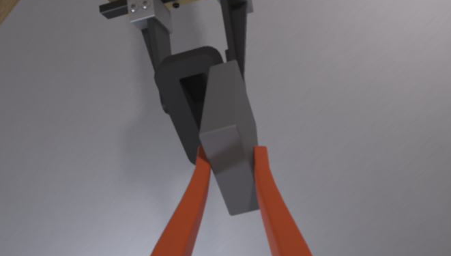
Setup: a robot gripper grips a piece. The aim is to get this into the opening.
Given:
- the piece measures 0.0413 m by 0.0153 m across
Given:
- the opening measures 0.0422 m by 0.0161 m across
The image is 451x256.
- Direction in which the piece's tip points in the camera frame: [-0.01, -0.52, 0.86]
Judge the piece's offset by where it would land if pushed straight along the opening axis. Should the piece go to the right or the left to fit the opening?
It should go to the left.
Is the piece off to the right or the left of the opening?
It's off to the right.
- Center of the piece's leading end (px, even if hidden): (233, 97)
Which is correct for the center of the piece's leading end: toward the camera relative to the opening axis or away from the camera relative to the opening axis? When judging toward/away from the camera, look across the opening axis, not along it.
Toward
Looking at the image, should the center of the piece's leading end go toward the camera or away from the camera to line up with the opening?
Away
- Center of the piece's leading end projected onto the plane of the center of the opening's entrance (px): (234, 96)
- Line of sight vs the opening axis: 28°
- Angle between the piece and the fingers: 0°
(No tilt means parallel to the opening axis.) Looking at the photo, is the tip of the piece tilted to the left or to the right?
To the left.
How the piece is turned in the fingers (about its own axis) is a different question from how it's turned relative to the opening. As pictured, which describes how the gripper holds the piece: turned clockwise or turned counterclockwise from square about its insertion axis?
It's held turned counterclockwise from square.
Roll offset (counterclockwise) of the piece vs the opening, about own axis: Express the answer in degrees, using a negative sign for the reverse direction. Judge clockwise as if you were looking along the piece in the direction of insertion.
-1
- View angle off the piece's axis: 23°
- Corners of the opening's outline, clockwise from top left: (178, 79), (205, 71), (228, 137), (203, 142)
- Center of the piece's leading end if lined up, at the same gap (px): (204, 110)
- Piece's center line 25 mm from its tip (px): (233, 117)
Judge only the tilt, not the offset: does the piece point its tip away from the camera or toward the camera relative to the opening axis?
Away
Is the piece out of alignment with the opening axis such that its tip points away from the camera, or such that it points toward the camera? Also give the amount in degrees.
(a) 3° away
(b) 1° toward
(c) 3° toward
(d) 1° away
a
